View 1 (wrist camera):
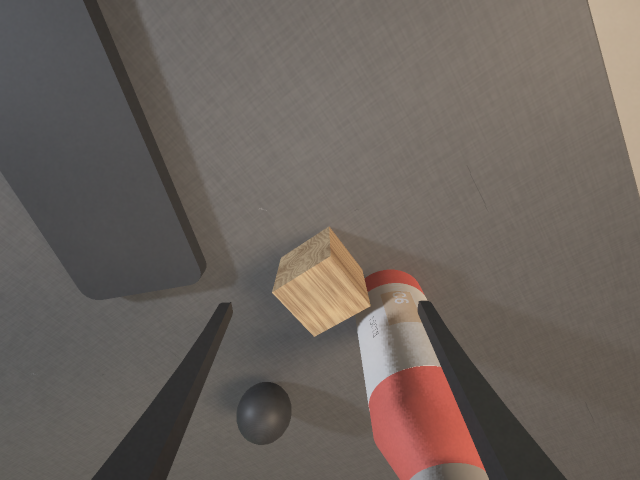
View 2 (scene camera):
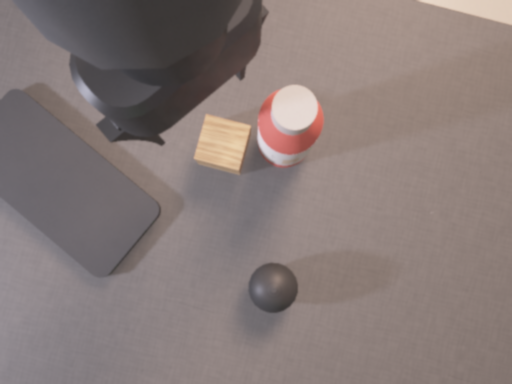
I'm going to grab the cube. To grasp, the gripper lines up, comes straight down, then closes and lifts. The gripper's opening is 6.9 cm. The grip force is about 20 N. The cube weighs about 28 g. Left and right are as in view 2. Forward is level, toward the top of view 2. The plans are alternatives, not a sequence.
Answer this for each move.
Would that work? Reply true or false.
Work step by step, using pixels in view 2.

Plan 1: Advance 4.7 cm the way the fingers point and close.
Open fingertips: [173, 150] and [240, 95]
Their height above the table: 2.2 cm
Way in: clear.
The fingers overlap it by 1.3 cm from their tips.
They meet a corner or a slope.
That's too steep for friction to hold.
Answer: false

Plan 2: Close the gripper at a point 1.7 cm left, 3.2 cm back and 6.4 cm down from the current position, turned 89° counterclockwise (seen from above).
Open fingertips: [161, 133] and [214, 197]
Their height above the table: 0.6 cm
Way in: clear.
Between the pads: nothing. They close 0.5 cm to the side of it.
Answer: false
